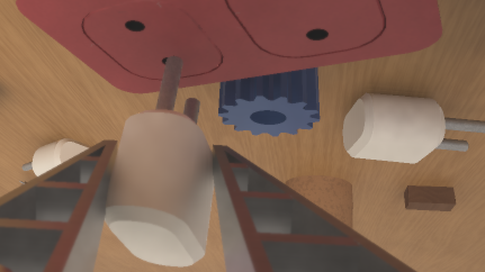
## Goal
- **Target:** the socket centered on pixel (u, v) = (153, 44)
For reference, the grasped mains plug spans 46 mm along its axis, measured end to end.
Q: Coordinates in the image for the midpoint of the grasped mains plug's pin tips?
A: (184, 81)
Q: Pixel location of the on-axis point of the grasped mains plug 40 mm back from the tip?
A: (157, 218)
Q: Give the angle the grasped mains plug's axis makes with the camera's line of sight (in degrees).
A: 55°
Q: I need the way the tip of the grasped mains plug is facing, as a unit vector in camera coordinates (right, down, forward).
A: [0.20, -0.78, 0.59]
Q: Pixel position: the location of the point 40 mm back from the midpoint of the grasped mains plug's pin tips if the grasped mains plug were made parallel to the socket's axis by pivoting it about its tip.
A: (170, 227)
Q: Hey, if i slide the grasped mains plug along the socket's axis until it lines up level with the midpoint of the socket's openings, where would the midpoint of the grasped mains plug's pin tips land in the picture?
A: (185, 67)
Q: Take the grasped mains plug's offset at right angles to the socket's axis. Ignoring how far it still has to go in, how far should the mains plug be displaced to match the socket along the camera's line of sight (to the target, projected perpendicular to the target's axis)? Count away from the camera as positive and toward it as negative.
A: -10.6 mm
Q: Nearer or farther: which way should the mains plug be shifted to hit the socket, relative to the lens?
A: Nearer
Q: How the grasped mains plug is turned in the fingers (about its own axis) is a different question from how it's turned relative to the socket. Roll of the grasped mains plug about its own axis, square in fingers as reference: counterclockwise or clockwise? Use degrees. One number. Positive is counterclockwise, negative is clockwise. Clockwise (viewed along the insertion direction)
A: 18
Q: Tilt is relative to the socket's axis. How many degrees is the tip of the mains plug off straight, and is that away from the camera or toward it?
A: 8°, away from the camera
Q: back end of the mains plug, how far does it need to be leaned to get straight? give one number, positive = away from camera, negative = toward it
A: +8°
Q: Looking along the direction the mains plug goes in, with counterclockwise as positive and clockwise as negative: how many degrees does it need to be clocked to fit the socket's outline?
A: 11°
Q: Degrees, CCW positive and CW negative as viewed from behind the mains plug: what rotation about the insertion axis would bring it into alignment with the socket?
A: 11°
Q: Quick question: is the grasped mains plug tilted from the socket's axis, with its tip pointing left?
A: No
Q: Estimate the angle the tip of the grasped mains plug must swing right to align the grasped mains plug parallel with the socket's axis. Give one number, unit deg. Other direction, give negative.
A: -5
